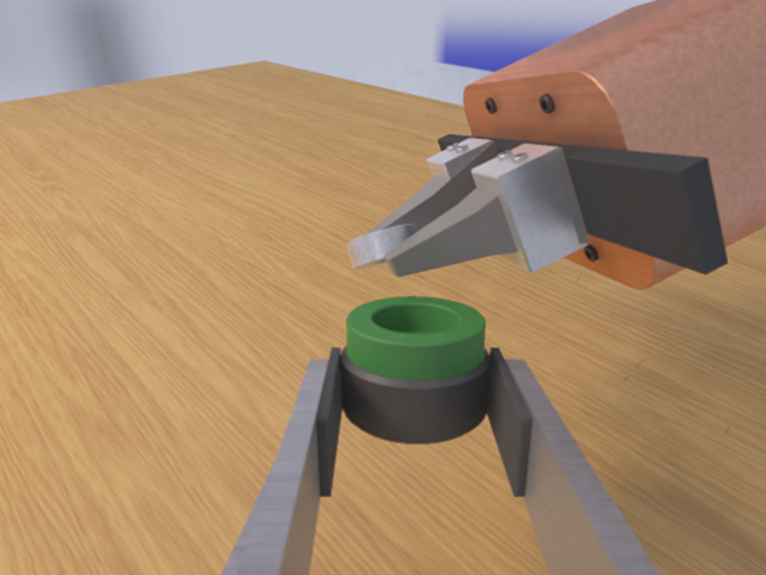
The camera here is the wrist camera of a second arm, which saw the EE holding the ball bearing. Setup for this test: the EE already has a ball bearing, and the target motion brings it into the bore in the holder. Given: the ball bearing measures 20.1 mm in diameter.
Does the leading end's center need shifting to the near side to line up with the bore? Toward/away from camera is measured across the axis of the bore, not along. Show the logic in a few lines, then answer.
Leading end at [387, 259], bore at [415, 317]
Gap along the axis ≈ 7.0 mm
Pushed straight in, it lands at [387, 283]
Its miss has a component of 33.0 px to the far side
Scale that way ≈ 1.2 px/mm
Offset = 33.0 / 1.2 = 27.5 mm
=> yes
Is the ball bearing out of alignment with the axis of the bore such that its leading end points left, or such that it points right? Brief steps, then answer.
Leading end at [387, 259]
10 mm back along its center line: [378, 226]
If it were straight, that would be at [387, 224]
The difference has a component of 9.9 px left
At about 3.56 px/mm, that's 9.9 / 3.56 = 2.8 mm
Its tail end leans asin(2.8 / 10) = 16° that way, so its leading end points right
=> right
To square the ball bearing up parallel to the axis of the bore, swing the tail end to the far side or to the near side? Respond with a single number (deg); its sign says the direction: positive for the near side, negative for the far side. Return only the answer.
19
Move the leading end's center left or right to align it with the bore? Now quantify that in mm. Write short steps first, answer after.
Leading end at [387, 259], bore at [415, 317]
Gap along the axis ≈ 7.0 mm
Pushed straight in, it lands at [387, 283]
Its miss has a component of 28.1 px left
Scale that way ≈ 3.81 px/mm
Offset = 28.1 / 3.81 = 7.4 mm
=> right, 7.4 mm
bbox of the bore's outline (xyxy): [372, 303, 459, 333]
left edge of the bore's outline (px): [372, 316]
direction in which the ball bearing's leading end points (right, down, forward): [0.27, 0.96, -0.04]
